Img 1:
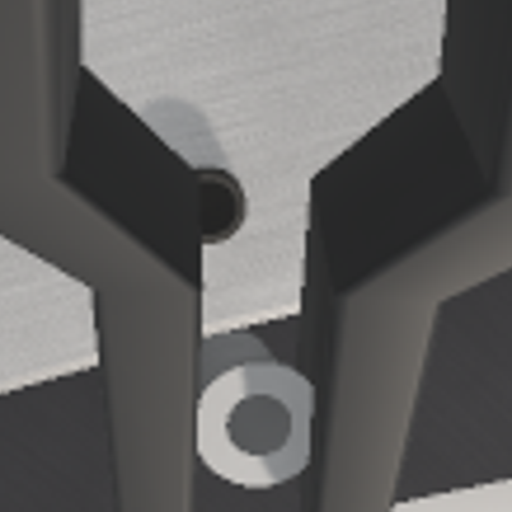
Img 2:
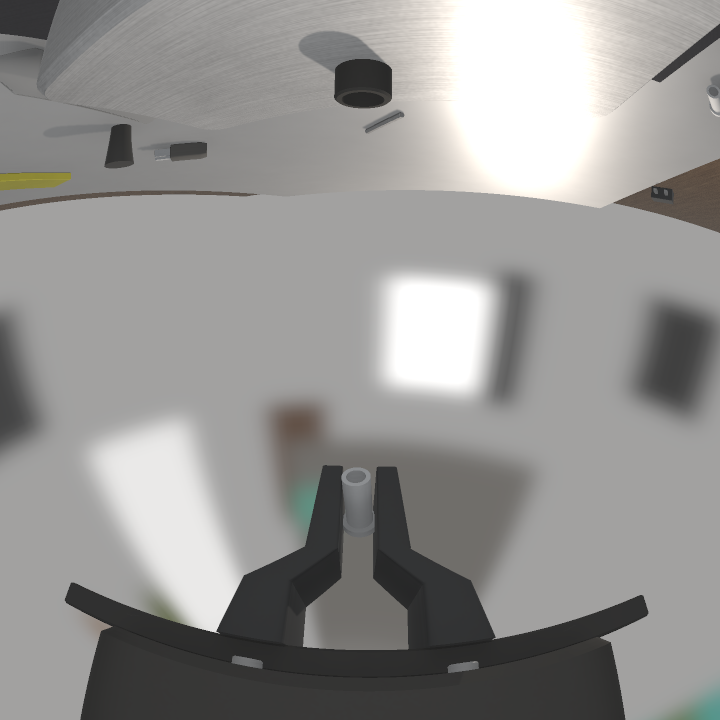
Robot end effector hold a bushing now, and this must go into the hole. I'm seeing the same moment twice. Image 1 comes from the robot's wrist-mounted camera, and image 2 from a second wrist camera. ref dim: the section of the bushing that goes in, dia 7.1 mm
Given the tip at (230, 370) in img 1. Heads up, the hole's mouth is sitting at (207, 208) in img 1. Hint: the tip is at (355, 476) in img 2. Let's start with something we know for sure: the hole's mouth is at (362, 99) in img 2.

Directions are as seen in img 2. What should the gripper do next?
Tilt the bushing's back end 4 deg left, pivoting on its tip. Move the bushing 3.3 mm towards the camera. Then push it straight in.
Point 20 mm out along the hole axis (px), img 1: (212, 230)
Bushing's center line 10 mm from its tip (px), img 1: (246, 399)
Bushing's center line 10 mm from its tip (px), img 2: (358, 505)
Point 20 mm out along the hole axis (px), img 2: (361, 206)
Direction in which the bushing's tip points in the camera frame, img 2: [-0.06, -0.93, -0.36]
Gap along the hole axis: 79.5 mm
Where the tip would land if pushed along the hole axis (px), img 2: (362, 106)
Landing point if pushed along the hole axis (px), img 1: (205, 232)
